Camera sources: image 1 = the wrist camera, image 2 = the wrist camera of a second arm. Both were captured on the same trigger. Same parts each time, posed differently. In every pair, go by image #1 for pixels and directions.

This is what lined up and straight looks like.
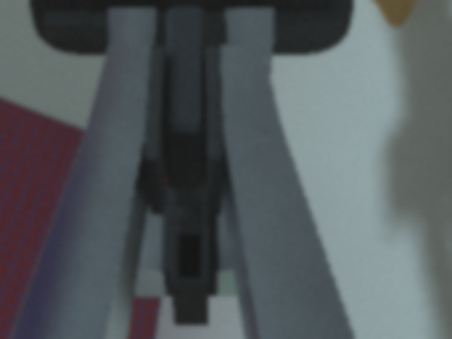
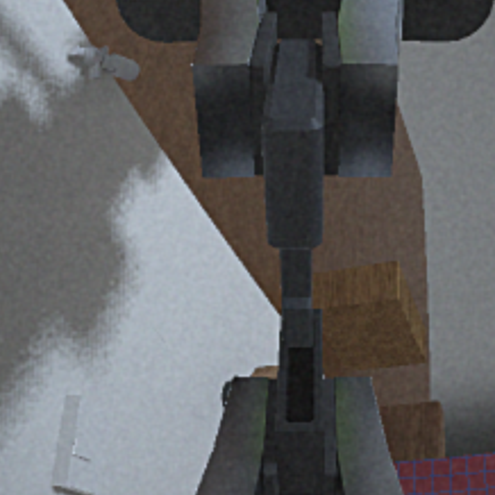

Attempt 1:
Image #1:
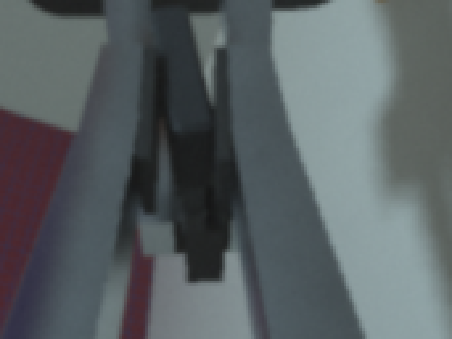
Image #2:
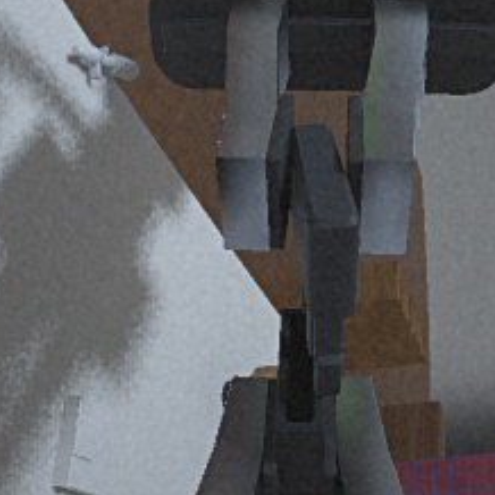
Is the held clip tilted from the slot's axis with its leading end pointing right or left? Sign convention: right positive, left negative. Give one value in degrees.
0

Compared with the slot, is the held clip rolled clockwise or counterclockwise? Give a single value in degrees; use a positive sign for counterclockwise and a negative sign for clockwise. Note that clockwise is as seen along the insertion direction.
7

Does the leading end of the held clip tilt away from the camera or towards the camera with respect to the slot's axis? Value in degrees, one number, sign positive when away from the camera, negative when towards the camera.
0

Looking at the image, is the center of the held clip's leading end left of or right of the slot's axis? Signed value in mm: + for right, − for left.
-3.6
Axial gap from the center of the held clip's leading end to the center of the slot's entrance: 0.2 mm

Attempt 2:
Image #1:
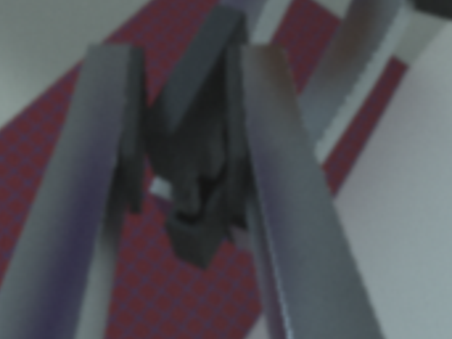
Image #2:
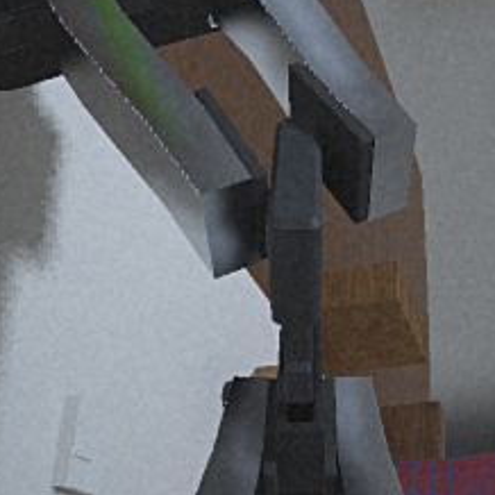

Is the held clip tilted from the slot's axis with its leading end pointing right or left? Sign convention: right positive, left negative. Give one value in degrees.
0

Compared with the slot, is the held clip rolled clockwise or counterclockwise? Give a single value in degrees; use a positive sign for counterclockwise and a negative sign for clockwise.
0

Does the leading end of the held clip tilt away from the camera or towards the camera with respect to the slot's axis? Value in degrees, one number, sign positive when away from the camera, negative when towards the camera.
0

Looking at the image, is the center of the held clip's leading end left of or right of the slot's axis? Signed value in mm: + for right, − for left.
-0.1
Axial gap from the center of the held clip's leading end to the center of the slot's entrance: 3.3 mm
